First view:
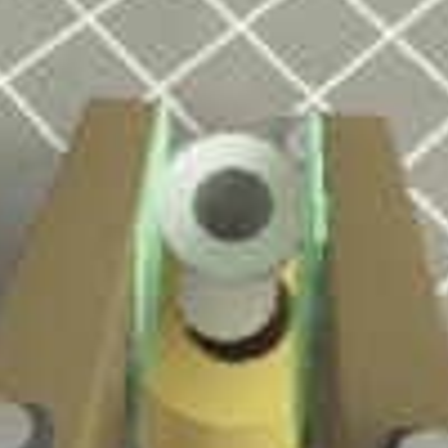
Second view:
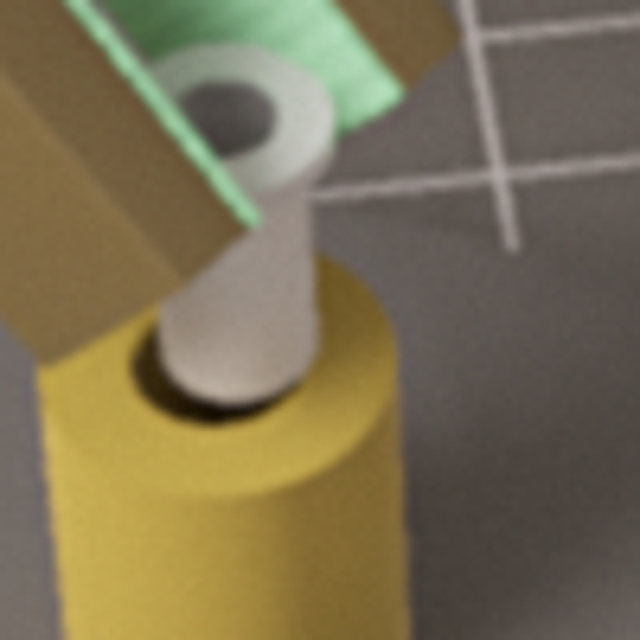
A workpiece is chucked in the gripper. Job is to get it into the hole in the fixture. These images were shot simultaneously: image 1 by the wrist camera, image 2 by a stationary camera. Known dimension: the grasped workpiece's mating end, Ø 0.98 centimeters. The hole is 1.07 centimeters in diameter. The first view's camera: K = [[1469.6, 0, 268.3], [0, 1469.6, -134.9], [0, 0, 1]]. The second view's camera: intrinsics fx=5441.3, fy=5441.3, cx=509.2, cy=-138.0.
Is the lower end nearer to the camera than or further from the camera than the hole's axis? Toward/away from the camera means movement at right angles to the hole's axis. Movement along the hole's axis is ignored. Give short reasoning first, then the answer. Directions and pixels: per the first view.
The first view: lower end at (226, 289), hole at (235, 306)
The second view: lower end at (239, 342), hole at (217, 361)
Let g be the gap along the axis, d the offset away from the first view's camera, and s the offset to the right in the first view
s ≈ -1.0 mm
In the first view it looks 1.5 mm out along the axis: 0.35 g + 0.94 d + 0.01 s = 1.5
In the second view it looks 1.1 mm out along the axis: 0.68 g - 0.51 d - 0.53 s = 1.1
Solving: g = 1.6 mm, d = 1.0 mm
Answer: further
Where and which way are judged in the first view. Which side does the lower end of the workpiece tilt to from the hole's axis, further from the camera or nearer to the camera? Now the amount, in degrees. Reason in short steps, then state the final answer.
If it were straight, the workpiece would be seen about 21° from end-on
It's seen about 21° from end-on
Its upper end leans 21 - 21 = 0°
Answer: 0°
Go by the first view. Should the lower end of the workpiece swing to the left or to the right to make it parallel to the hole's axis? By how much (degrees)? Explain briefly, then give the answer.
Lower end at (226, 289)
20 mm back along its center line: (232, 203)
If it were straight, that would be at (232, 203)
The difference has a component of 0.0 px to the right
At about 11.53 px/mm, that's 0.0 / 11.53 = 0.0 mm
Its upper end leans asin(0.0 / 20) = 0° that way
Answer: 0°
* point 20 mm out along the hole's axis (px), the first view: (242, 223)
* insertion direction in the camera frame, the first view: [-0.05, 0.60, 0.80]
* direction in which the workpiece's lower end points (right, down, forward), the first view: [-0.05, 0.60, 0.80]
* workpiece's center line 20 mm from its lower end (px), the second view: (223, 119)
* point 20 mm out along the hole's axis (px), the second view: (201, 139)
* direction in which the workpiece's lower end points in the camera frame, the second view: [0.02, 0.74, 0.67]
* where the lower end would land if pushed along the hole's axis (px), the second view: (240, 359)
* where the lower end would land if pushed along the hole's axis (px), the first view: (226, 295)
